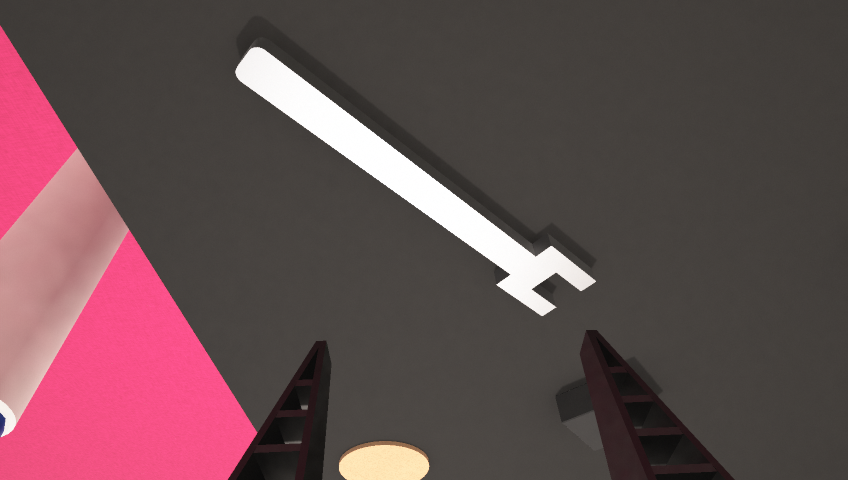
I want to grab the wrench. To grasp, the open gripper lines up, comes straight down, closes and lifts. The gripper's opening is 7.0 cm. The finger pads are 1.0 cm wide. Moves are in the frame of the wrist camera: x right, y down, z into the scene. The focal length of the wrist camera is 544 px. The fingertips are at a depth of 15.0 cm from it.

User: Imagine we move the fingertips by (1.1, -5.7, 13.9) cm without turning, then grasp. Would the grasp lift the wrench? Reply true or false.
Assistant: false

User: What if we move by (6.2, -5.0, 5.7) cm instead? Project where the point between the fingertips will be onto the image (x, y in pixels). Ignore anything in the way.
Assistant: (610, 186)

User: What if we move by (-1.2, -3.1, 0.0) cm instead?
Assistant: (411, 235)

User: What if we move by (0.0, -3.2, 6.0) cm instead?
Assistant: (447, 234)

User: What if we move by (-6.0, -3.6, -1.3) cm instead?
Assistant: (220, 213)
